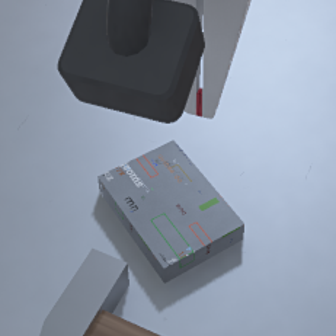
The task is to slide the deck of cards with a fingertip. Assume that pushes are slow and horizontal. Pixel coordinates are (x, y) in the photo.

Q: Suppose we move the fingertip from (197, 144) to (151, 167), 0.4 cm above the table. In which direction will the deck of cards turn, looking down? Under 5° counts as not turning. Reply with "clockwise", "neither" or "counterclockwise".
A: counterclockwise
